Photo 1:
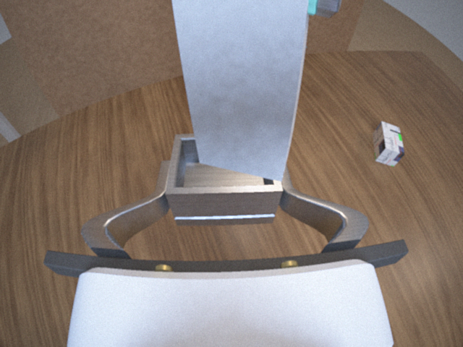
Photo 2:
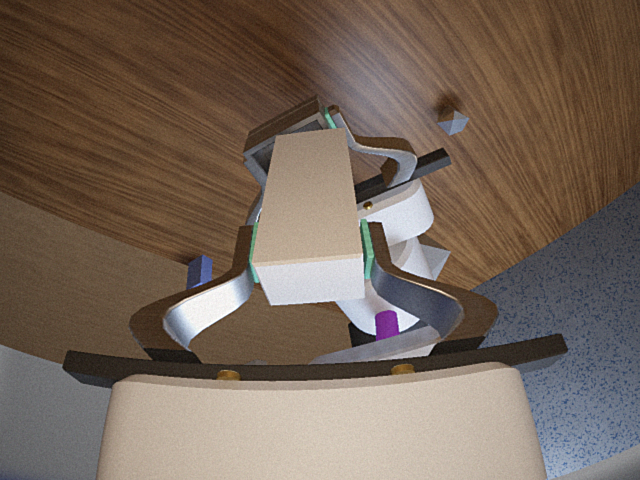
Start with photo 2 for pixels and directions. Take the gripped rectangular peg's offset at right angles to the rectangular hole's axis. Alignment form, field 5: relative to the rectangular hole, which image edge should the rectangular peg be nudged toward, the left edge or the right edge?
Left edge
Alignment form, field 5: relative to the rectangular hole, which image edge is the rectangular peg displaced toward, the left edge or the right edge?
Right edge
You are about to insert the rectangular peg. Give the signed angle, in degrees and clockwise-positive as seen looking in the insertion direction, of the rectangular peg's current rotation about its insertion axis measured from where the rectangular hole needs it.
+21°
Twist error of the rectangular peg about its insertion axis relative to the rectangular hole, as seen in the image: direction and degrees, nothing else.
clockwise 21°
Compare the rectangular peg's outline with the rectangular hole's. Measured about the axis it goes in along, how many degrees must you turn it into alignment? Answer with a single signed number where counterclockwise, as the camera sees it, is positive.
+21 degrees
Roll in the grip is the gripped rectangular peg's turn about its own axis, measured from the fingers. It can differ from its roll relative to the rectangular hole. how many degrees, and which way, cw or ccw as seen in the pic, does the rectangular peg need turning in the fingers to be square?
7° cw
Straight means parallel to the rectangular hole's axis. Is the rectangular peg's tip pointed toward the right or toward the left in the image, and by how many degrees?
Toward the right, 2°
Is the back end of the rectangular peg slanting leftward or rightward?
It slants leftward.
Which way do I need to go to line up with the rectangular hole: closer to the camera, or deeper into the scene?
Deeper into the scene.
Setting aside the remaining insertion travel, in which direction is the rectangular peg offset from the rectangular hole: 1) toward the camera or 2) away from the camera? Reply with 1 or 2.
1
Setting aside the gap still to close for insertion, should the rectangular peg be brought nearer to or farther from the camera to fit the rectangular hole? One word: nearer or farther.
farther
